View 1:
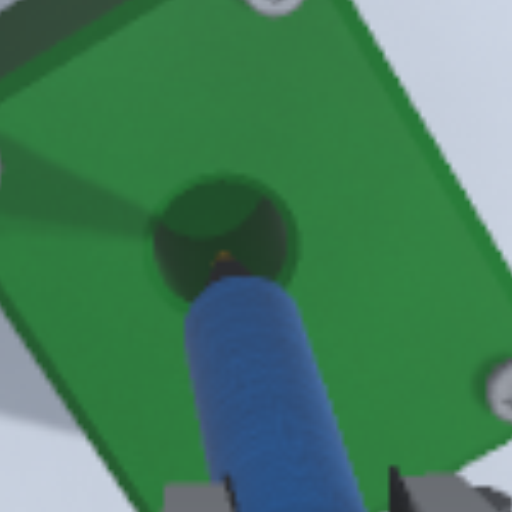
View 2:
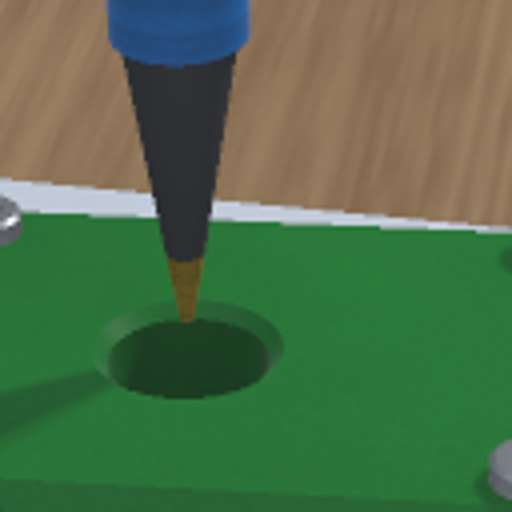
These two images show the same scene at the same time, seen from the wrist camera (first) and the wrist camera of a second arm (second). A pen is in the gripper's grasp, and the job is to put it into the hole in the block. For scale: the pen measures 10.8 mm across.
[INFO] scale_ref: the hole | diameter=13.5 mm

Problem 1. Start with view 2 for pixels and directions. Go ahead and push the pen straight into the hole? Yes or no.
Yes. It's lined up and straight, so guide it straight in.
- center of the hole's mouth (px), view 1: [220, 248]
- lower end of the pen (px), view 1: [223, 255]
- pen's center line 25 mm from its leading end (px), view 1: [243, 335]
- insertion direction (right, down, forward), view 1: [-0.01, -0.33, 0.94]
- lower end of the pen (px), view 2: [187, 319]
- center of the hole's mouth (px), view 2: [188, 348]
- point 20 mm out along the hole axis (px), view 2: [181, 118]
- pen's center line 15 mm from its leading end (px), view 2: [182, 146]
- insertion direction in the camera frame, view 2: [0.03, 0.74, 0.67]
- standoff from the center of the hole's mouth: 3 mm
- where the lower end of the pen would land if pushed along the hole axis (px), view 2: [187, 348]
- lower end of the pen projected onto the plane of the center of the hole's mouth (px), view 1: [221, 248]
